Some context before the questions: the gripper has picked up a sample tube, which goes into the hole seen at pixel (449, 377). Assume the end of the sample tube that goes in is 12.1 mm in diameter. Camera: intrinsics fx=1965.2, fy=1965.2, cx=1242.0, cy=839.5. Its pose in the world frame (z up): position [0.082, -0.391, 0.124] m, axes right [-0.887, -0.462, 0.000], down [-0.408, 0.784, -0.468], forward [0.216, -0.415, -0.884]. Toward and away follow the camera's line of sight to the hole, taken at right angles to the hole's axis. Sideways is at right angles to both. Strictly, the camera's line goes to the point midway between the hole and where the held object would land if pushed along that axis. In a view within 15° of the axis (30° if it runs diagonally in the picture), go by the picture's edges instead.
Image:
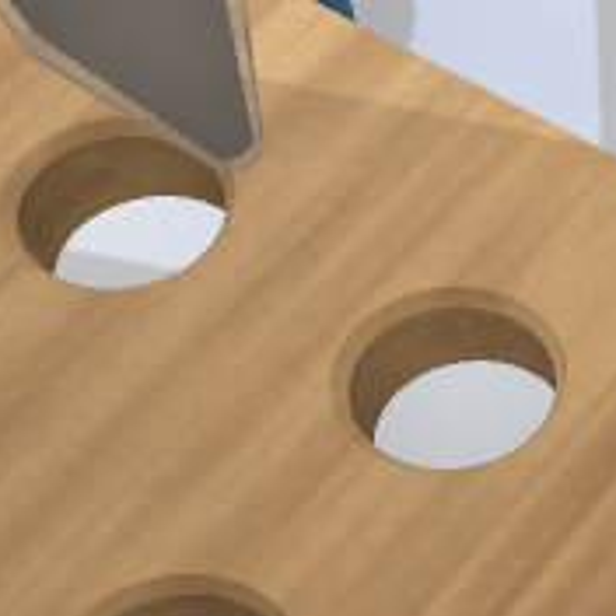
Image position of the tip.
(239, 155)
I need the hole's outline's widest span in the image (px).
209 px
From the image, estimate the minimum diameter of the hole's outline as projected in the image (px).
161 px
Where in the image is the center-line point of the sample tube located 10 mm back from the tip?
(138, 8)
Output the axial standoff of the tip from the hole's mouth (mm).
13.1 mm
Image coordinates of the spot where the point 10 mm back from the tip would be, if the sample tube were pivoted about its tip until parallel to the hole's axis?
(174, 19)
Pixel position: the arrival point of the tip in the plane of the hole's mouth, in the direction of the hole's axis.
(309, 303)
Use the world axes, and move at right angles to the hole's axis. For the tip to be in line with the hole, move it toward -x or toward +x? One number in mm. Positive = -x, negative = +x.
10.5
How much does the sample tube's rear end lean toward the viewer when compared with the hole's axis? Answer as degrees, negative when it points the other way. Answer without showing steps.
-9.5
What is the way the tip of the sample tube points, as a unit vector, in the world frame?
[-0.09, -0.03, -1.00]
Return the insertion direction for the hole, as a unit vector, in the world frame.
[0.13, 0.00, -0.99]
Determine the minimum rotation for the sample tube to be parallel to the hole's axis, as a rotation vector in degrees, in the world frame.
[2, -13, 0]
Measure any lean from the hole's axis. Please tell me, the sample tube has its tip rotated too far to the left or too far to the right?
Too far to the right.
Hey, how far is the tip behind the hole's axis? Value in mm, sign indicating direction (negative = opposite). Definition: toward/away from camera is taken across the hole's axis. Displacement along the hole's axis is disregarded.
8.7
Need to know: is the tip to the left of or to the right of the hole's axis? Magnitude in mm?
Left, 6.0 mm
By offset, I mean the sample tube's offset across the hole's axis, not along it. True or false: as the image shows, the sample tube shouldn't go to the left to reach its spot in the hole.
True
